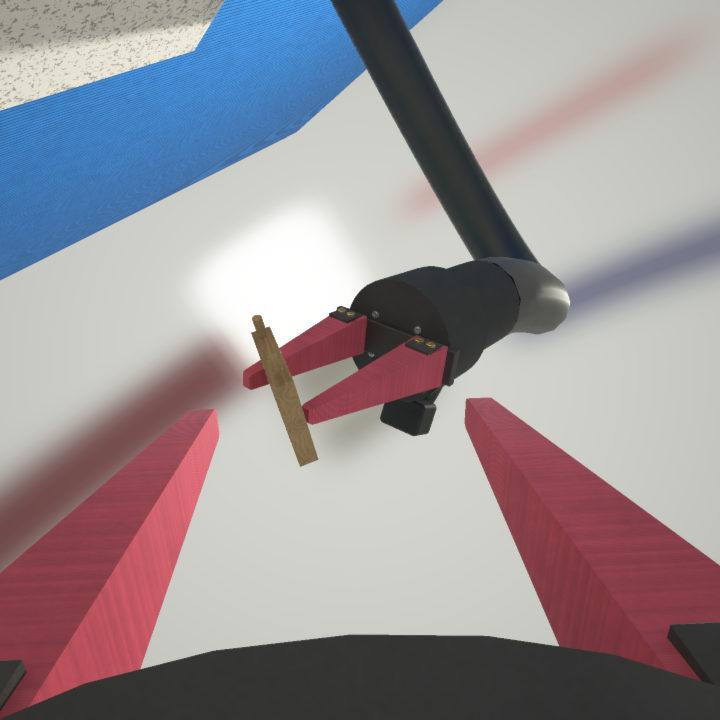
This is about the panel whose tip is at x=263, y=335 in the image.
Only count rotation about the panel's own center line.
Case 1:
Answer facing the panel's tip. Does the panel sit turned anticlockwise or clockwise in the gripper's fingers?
Clockwise
